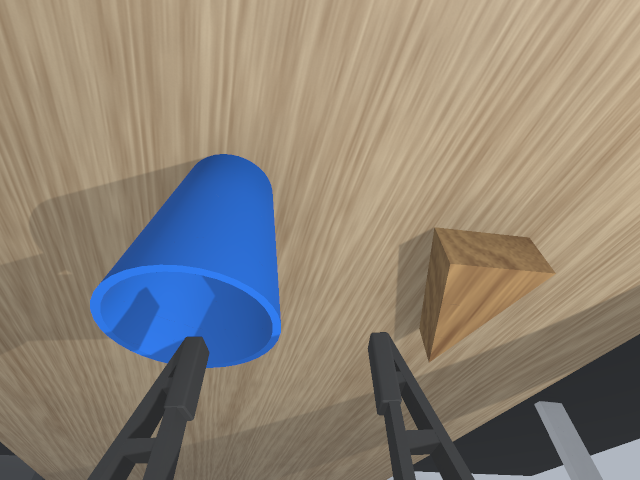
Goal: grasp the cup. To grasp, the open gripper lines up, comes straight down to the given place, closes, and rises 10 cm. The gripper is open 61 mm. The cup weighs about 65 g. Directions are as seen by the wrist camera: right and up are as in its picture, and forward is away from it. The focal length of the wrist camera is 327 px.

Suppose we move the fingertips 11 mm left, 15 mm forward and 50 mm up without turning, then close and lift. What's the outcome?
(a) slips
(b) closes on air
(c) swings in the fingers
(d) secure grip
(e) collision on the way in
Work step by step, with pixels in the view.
Open fingertips: [194, 214] and [338, 212]
Their height above the table: 63 mm
Way in: a finger hits the cup at [163, 264].
Answer: e

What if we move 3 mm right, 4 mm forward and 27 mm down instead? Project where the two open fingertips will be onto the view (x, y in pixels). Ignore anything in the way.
[218, 411] and [375, 407]

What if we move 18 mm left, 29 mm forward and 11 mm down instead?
[190, 348] and [321, 345]

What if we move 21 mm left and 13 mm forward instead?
[167, 334] and [315, 331]

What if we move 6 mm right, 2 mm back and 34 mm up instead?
[220, 253] and [385, 250]

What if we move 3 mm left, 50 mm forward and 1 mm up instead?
[234, 312] and [349, 309]

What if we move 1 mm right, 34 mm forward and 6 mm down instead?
[232, 333] and [359, 330]

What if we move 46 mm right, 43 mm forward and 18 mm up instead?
[327, 281] and [446, 279]
